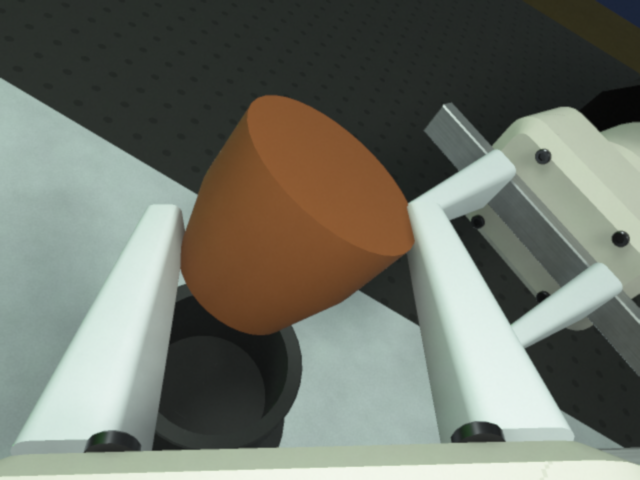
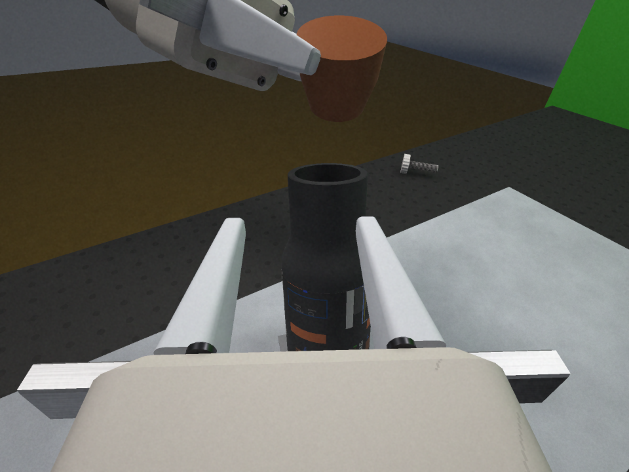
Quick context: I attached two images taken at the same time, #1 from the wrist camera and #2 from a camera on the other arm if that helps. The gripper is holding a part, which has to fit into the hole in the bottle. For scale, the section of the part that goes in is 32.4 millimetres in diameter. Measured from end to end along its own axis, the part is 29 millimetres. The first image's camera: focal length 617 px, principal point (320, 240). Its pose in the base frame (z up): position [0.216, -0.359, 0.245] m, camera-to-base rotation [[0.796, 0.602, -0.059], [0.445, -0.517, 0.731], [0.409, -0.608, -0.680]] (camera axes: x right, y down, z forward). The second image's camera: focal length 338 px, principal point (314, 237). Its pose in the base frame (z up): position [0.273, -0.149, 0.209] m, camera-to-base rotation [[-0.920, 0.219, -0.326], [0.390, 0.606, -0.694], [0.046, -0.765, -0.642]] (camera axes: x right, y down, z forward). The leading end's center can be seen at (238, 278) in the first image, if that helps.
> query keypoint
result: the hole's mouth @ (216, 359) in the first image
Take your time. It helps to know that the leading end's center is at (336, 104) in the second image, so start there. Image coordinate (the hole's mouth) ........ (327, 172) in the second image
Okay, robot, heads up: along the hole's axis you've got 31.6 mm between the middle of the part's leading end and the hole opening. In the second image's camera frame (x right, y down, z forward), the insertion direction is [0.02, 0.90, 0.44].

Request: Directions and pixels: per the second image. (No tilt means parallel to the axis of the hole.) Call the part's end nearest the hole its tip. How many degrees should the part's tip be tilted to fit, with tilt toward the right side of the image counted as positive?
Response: 3°
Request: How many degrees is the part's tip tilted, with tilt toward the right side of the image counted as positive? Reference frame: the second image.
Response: -3°
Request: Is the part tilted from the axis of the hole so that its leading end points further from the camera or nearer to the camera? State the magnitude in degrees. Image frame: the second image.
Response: 30 deg further
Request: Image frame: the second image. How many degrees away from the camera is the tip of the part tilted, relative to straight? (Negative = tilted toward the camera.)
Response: 30°
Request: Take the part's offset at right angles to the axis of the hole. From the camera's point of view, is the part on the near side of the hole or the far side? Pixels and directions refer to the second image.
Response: The near side.
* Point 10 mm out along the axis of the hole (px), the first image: (221, 344)
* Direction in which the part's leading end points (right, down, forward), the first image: [-0.61, 0.62, 0.49]
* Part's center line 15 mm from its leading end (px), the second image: (339, 72)
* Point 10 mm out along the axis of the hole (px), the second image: (327, 152)
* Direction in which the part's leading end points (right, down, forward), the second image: [-0.01, 0.56, 0.83]
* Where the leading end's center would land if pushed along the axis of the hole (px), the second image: (336, 173)
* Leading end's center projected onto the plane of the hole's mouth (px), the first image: (218, 338)
